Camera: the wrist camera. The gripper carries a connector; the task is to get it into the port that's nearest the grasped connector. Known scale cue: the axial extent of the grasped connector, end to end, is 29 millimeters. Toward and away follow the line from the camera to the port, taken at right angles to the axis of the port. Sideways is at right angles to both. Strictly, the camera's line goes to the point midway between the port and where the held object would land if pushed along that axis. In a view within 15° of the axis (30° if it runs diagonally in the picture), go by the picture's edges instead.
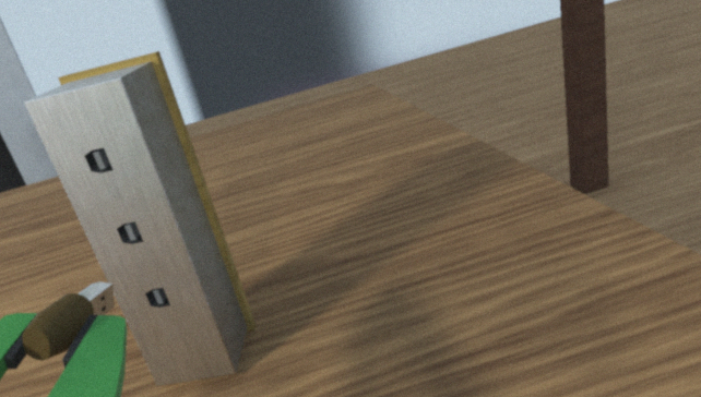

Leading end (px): (103, 293)
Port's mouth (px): (129, 233)
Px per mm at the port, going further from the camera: 2.3
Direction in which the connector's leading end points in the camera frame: [0.22, -0.27, 0.94]
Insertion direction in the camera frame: [0.05, -0.40, 0.91]
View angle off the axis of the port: 35.4 degrees
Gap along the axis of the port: 34.0 mm
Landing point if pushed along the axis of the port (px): (141, 240)
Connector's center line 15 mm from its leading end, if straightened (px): (81, 323)

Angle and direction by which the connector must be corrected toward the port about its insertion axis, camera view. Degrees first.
15.3° counterclockwise

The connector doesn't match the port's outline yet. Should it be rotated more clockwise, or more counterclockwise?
It should be rotated more counterclockwise.

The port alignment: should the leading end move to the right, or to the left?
Left

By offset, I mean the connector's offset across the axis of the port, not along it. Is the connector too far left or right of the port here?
right

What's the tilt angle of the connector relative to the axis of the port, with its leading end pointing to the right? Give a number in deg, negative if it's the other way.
12.6

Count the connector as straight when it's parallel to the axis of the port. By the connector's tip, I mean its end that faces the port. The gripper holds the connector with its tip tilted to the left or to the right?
The tip is tilted to the right.
